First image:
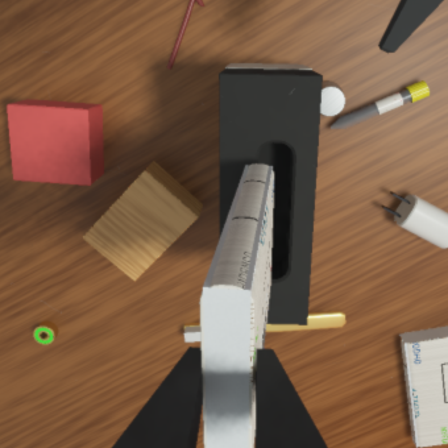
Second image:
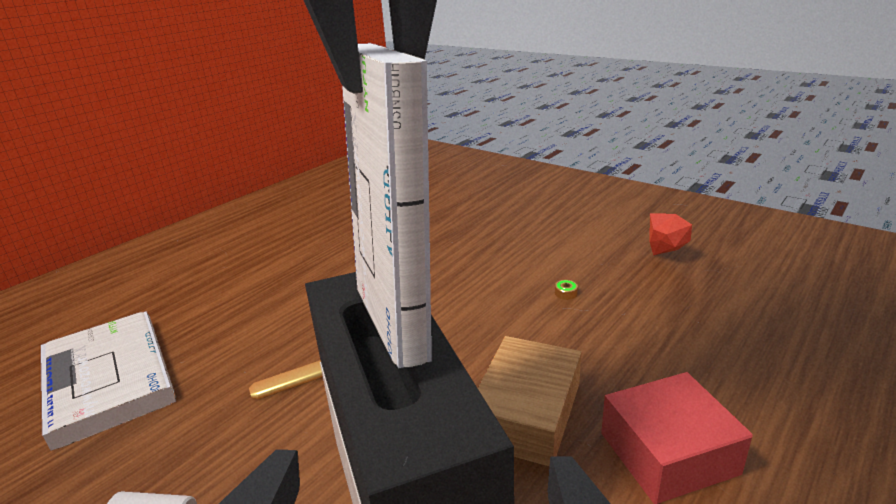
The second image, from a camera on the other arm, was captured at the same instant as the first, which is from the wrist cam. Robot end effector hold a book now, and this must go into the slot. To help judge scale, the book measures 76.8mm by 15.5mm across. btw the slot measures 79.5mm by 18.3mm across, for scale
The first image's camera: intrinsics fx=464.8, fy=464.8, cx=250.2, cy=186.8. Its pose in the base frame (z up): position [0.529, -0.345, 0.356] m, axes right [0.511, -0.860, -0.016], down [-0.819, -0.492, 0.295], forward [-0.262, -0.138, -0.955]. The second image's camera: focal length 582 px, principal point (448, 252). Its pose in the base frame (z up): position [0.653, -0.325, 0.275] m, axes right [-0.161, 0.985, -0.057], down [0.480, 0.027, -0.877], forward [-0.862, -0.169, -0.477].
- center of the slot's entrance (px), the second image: (377, 345)
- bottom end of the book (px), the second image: (390, 319)

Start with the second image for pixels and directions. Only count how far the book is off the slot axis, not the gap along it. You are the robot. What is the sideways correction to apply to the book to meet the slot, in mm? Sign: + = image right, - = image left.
-7.2 mm

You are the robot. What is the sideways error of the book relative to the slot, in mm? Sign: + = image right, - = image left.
+7.2 mm
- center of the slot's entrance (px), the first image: (274, 215)
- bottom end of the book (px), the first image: (257, 232)
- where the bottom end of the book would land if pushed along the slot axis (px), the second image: (391, 331)

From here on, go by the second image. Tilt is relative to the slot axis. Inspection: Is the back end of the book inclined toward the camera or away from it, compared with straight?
The back end is inclined 4° away from the camera.
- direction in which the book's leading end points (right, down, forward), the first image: [0.10, -0.35, 0.93]
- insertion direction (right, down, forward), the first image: [0.02, -0.30, 0.96]
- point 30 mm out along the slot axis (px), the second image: (368, 288)
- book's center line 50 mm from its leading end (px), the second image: (385, 213)
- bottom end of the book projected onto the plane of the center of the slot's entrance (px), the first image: (257, 227)

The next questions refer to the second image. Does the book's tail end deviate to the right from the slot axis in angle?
yes

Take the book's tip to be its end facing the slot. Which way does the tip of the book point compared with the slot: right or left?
Left
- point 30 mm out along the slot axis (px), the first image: (276, 237)
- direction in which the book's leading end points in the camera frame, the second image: [0.00, 0.91, 0.41]
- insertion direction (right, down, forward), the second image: [0.06, 0.88, 0.48]
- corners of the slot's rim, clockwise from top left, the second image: (339, 305), (375, 296), (425, 397), (379, 411)
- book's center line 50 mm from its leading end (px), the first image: (248, 282)

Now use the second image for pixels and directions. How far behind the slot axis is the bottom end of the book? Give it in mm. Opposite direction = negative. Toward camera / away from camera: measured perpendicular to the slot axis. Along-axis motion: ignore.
8.7

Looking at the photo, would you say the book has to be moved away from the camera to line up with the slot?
No

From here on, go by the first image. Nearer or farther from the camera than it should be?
farther

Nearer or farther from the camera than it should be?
farther
